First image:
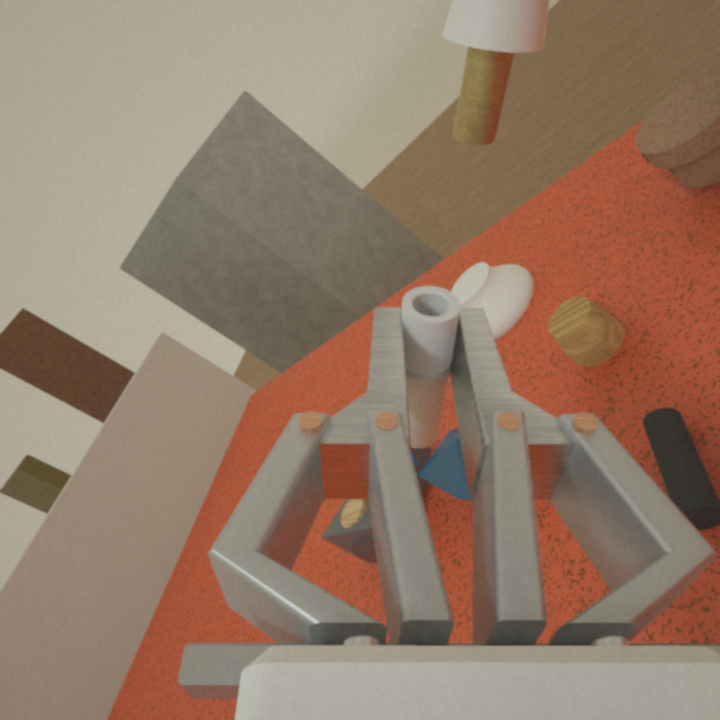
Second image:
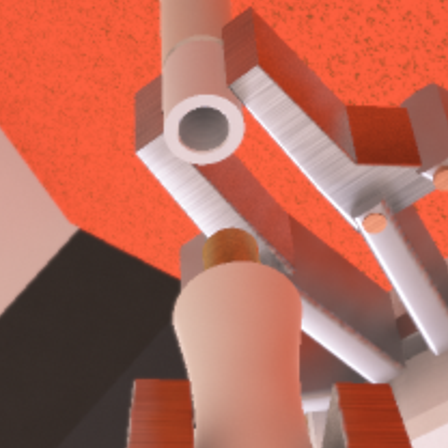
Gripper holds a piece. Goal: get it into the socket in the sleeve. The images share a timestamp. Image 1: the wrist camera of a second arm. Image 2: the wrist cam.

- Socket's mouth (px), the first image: (431, 303)
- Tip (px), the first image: (473, 137)
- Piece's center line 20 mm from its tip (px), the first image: (496, 21)
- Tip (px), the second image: (230, 250)
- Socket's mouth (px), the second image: (204, 130)
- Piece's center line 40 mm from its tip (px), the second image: (249, 422)
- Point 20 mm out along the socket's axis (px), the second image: (208, 199)
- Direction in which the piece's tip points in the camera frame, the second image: [0.02, -0.67, 0.74]
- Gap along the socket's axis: 40 mm
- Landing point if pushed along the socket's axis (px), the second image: (217, 105)
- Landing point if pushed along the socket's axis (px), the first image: (450, 297)

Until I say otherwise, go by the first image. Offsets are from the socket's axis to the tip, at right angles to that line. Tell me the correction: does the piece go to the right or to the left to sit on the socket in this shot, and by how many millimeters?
To the left, 4 millimeters

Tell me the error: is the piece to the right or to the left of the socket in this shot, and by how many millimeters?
To the right, 4 millimeters

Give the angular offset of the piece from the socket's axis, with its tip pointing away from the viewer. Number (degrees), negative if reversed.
-5.3

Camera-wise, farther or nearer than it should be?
Farther

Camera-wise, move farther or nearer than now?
Nearer

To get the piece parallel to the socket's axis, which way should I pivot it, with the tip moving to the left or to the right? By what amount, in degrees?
Right, 3.1°

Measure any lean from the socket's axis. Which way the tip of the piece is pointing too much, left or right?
It points too much to the left.

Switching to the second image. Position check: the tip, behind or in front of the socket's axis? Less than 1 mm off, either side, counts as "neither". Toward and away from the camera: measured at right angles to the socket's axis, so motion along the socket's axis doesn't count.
In front

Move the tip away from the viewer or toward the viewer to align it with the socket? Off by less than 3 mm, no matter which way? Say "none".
Away

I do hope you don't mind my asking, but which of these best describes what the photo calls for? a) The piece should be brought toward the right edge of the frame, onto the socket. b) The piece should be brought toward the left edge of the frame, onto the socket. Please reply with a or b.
b

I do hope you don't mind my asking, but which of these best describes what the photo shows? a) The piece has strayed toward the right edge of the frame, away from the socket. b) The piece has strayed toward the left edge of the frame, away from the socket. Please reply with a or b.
a
